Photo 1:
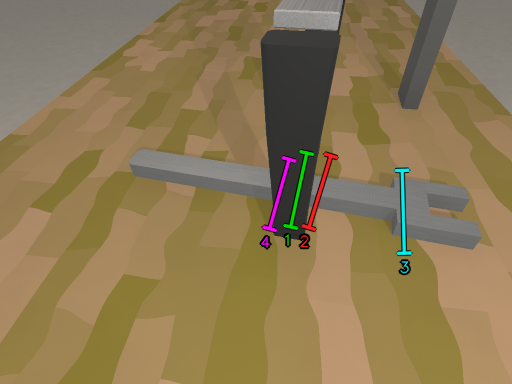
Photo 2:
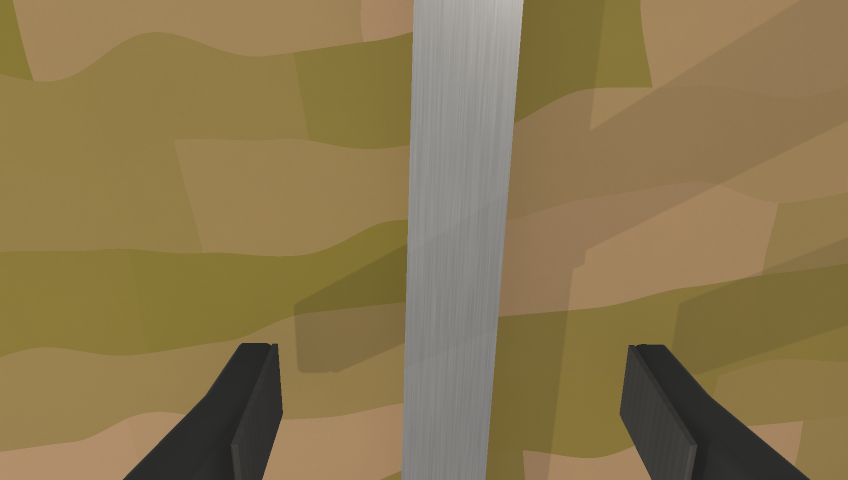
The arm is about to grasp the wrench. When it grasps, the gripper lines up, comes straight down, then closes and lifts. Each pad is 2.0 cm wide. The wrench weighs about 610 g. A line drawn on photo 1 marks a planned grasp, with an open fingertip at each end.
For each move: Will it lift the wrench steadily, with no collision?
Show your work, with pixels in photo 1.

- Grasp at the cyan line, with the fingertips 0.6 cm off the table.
Open fingertips: (404, 253) and (402, 170)
Way in: clear.
The fingers overlap it by 0.7 cm from their tips.
Width at the pads: 4.7 cm
Once gripped, the pads press on it head-on.
Weight: about 610 g
Center of mass: (299, 188), 7.3 cm horizontally from the middle of where it's gripped
That's more twist than the pads can resist.
Answer: No
